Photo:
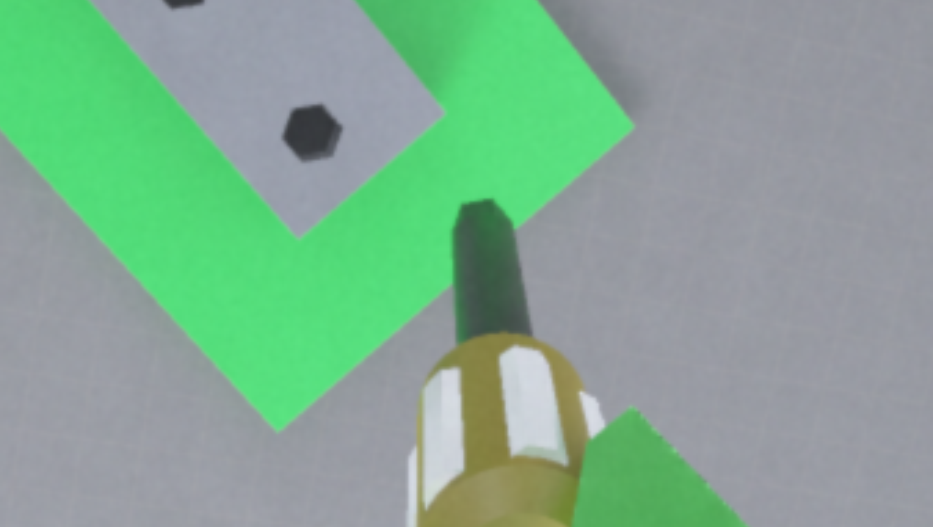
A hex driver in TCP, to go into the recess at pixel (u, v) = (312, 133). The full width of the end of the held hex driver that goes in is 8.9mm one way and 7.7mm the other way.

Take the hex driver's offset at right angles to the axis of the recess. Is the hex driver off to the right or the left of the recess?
It's off to the right.

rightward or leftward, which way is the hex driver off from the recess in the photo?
rightward

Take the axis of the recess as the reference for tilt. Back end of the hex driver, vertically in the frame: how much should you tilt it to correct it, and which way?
7°, up

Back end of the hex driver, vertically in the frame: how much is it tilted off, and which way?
7°, down

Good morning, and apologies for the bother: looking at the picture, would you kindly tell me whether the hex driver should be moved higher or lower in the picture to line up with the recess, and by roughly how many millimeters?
Higher, by 12 mm

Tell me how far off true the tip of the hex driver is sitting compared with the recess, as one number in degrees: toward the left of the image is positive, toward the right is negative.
-8°

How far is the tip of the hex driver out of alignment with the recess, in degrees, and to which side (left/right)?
8 degrees, right
